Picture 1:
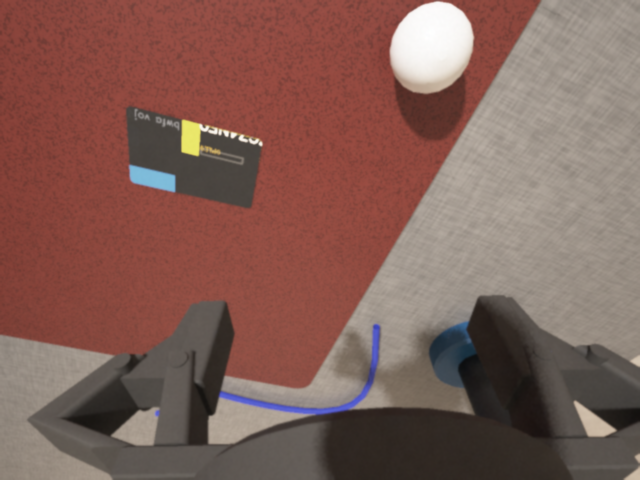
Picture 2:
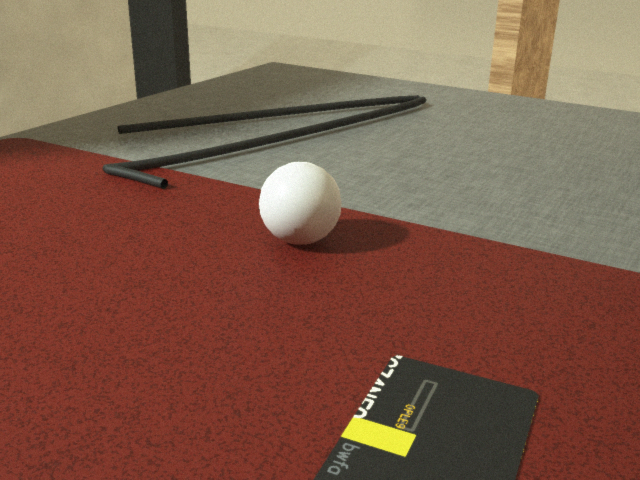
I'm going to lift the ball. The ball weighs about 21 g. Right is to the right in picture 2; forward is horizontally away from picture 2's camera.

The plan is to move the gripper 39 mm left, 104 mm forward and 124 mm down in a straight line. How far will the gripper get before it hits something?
About 143 mm
